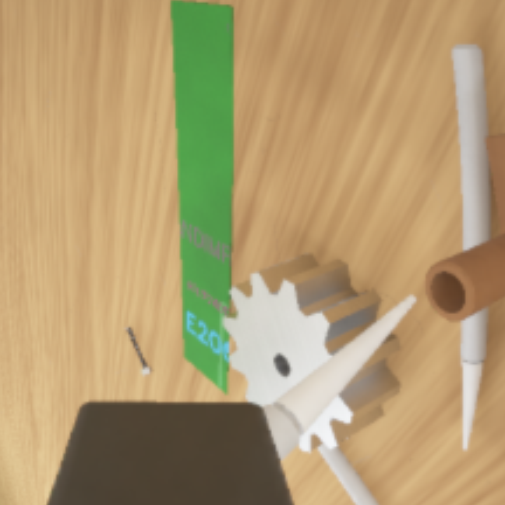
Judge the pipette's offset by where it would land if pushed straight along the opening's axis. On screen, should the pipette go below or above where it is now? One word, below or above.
below
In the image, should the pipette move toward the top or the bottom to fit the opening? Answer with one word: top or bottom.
bottom
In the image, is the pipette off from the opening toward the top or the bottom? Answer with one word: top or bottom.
top
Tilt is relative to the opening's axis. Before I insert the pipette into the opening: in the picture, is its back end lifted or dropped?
Dropped
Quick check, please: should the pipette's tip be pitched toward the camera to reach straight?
No
